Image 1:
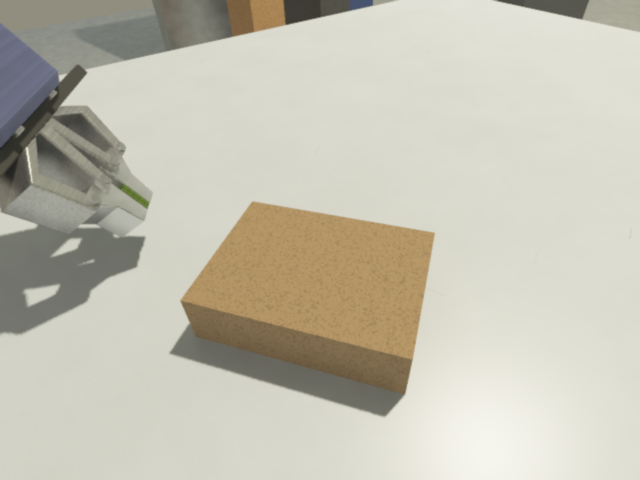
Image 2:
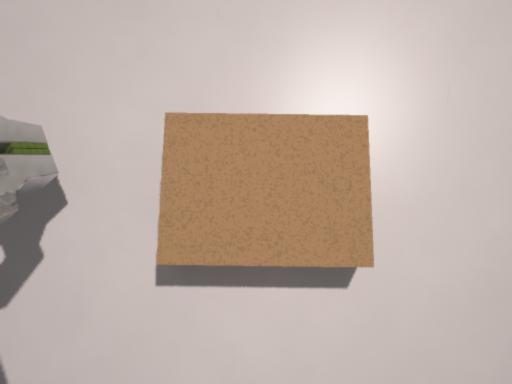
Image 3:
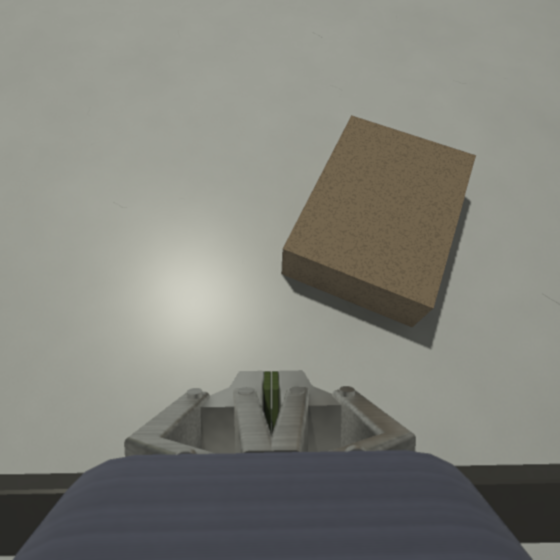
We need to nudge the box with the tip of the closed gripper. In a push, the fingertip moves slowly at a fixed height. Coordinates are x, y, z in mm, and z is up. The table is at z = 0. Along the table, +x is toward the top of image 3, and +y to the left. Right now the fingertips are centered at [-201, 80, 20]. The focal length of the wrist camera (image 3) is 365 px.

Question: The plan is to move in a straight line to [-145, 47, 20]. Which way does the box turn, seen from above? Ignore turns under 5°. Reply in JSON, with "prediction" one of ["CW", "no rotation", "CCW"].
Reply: {"prediction": "no rotation"}

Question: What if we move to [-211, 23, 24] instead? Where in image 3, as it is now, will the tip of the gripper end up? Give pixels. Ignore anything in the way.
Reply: [435, 422]

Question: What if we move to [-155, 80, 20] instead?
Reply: [272, 279]

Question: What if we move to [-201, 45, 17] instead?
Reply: [365, 393]

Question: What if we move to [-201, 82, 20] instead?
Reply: [266, 392]

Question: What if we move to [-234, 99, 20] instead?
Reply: [213, 498]
